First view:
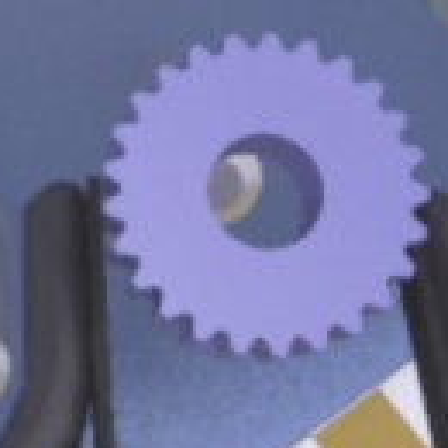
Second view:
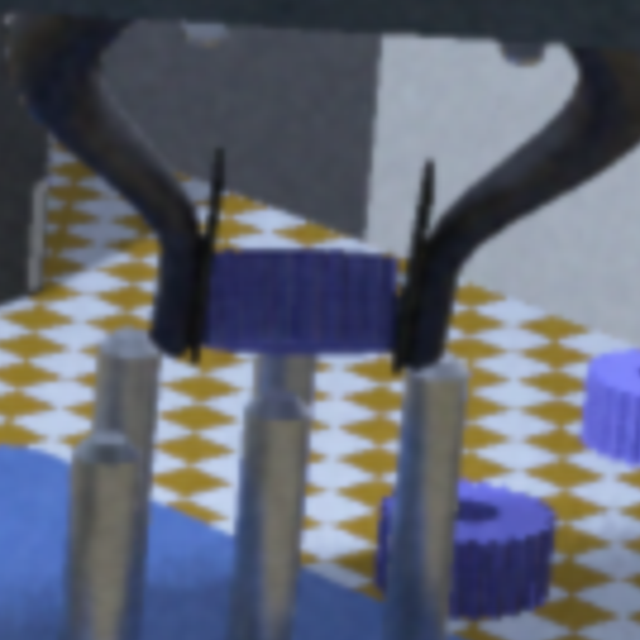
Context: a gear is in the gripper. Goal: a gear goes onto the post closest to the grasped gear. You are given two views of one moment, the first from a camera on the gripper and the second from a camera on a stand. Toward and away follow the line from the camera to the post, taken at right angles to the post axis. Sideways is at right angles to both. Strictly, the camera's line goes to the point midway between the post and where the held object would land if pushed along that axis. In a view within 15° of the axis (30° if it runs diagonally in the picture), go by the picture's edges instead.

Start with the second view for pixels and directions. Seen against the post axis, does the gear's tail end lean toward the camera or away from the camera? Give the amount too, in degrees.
23.3° away

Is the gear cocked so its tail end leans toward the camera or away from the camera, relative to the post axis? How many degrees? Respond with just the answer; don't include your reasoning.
23.3° away
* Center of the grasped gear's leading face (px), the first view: (247, 208)
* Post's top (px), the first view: (215, 184)
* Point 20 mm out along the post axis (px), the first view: (248, 262)
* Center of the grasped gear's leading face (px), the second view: (298, 348)
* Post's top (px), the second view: (278, 395)
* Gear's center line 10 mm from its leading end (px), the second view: (301, 263)
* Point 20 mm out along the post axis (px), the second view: (292, 233)
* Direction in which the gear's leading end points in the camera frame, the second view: [-0.01, 0.97, -0.23]
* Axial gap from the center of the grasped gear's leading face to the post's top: 6.0 mm
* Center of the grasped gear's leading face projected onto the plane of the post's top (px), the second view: (294, 396)
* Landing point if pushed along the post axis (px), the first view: (237, 187)

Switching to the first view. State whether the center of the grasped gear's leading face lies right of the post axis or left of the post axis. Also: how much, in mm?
1.6 mm right
